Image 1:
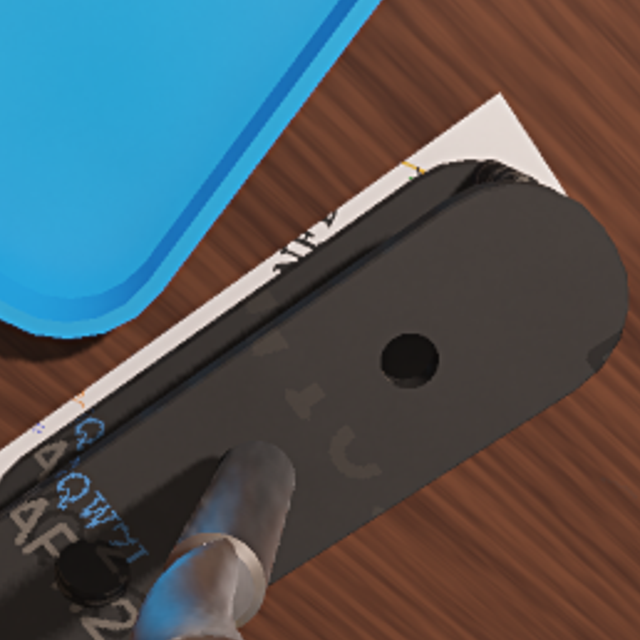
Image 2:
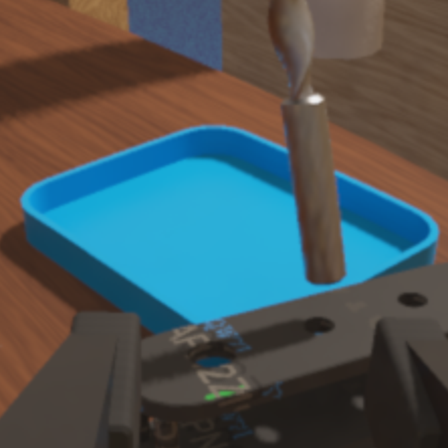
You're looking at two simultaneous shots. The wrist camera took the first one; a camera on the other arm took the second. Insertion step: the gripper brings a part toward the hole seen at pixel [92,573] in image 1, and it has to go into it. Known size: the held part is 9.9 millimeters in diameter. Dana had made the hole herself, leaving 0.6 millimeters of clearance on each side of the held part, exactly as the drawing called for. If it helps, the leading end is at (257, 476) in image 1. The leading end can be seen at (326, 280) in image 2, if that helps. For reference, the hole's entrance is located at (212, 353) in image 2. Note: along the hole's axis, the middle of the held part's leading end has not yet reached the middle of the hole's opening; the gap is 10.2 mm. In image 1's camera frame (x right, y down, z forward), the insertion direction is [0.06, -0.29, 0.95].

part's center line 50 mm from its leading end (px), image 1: (200, 614)
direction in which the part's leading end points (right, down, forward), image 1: [0.20, -0.16, 0.97]
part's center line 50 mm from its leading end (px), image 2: (296, 64)
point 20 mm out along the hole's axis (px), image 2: (208, 273)
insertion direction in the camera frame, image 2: [0.08, 0.83, 0.55]
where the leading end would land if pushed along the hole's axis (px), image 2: (325, 318)
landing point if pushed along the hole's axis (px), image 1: (254, 448)

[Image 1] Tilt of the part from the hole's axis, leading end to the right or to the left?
right

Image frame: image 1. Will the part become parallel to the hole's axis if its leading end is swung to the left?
yes

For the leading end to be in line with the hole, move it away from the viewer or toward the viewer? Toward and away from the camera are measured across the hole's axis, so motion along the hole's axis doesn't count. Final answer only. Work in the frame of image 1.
away

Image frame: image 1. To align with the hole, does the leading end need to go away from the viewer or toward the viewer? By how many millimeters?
away, 21.2 mm

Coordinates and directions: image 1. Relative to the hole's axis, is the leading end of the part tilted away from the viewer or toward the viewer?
away

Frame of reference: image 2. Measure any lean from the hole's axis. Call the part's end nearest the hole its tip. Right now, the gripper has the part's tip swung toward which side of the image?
Right

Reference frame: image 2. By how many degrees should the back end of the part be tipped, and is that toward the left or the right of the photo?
7°, toward the right.

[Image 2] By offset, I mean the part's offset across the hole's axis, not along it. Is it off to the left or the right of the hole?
right

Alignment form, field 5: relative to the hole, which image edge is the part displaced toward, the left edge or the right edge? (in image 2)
Right edge

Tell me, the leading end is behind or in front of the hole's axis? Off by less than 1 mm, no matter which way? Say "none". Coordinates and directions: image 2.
behind
